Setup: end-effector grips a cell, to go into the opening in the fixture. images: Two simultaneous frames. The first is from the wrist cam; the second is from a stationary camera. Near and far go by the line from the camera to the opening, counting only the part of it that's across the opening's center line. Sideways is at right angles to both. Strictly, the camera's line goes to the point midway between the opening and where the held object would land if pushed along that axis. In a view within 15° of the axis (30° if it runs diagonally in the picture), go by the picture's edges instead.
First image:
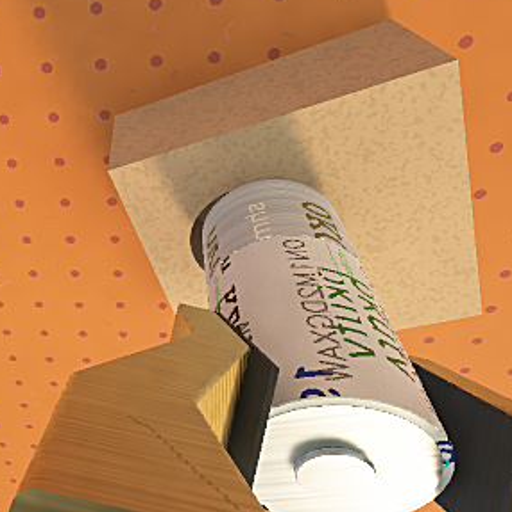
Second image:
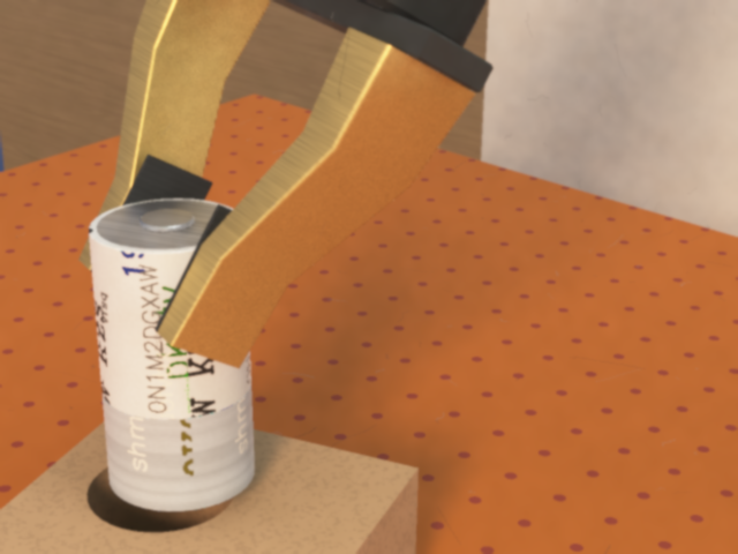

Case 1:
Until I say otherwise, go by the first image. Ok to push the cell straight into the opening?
No. Shift the cell 3.6 mm left and 3.3 mm away from the camera. Then guide it straight in.
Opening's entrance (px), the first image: (254, 239)
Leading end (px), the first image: (268, 234)
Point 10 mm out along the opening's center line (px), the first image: (262, 263)
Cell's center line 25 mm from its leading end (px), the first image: (287, 303)
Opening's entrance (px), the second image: (161, 490)
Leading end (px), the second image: (182, 474)
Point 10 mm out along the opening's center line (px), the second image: (159, 452)
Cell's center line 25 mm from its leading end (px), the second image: (176, 375)
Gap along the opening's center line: 3.4 mm
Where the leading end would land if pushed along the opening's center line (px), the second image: (182, 486)
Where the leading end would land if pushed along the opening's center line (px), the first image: (265, 226)
